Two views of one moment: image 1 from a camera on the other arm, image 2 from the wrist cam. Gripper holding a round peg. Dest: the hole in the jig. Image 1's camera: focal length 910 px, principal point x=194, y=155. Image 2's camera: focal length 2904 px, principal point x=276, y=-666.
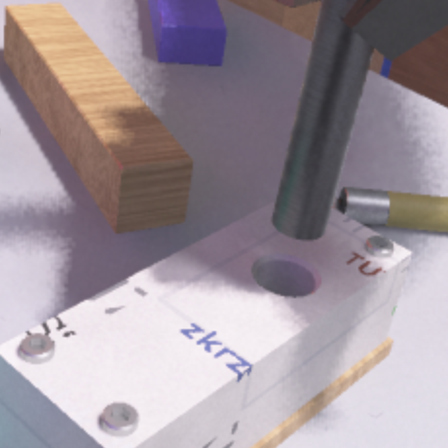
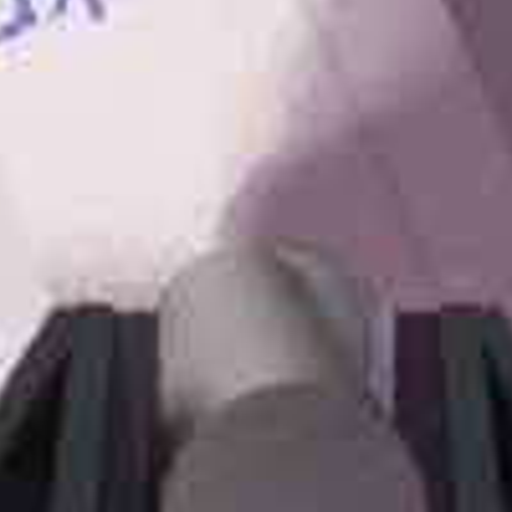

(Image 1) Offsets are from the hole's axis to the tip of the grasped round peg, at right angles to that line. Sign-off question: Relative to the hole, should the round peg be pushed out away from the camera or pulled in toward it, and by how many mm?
Out away from the camera, 5 mm
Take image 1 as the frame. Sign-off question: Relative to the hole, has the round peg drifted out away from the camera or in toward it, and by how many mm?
In toward the camera, 5 mm
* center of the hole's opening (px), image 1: x=286, y=274
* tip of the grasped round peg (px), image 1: x=298, y=224
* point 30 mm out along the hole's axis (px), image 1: x=312, y=153
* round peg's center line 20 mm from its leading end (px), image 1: x=320, y=137
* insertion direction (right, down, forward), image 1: [-0.12, 0.86, 0.50]
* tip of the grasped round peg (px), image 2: x=236, y=335
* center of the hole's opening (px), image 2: x=284, y=350
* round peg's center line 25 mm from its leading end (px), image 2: x=253, y=389
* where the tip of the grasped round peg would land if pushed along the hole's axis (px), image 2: x=227, y=314
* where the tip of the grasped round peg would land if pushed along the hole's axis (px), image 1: x=285, y=287
